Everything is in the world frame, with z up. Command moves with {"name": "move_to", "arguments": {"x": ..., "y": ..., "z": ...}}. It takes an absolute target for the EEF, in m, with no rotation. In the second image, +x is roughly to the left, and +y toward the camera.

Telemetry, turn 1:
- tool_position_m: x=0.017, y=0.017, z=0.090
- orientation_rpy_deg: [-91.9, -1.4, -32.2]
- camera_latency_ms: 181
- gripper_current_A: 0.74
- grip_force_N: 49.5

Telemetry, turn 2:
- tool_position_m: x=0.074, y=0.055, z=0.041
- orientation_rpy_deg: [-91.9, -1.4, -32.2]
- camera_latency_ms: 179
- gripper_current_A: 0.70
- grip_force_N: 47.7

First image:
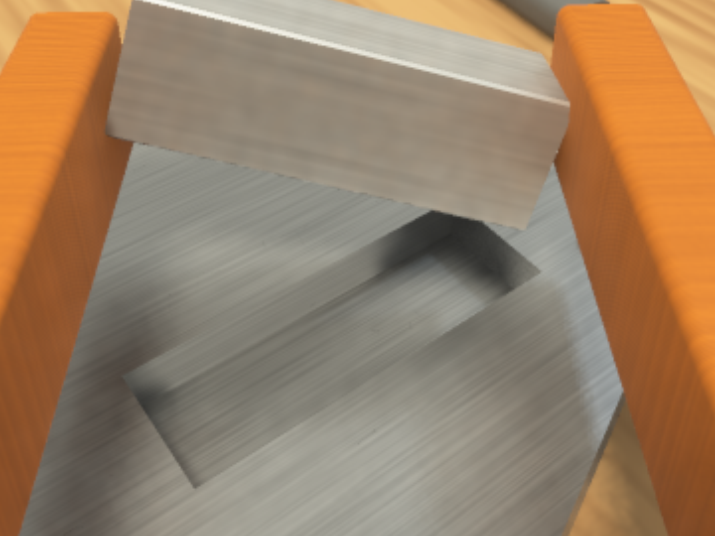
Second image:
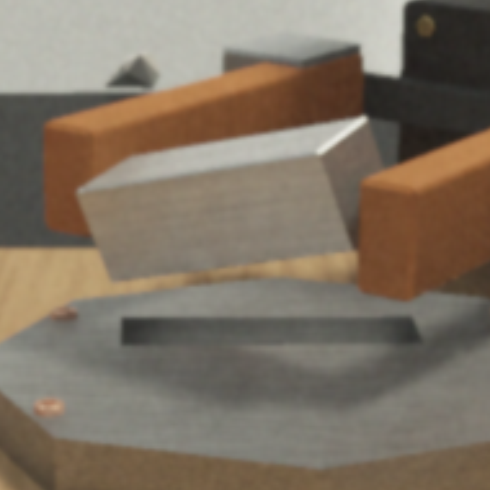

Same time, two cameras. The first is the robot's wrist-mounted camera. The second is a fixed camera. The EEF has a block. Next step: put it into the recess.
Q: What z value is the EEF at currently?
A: 0.041 m

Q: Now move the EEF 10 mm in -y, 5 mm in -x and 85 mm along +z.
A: {"name": "move_to", "arguments": {"x": 0.069, "y": 0.045, "z": 0.126}}

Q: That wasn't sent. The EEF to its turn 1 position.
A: {"name": "move_to", "arguments": {"x": 0.017, "y": 0.017, "z": 0.090}}
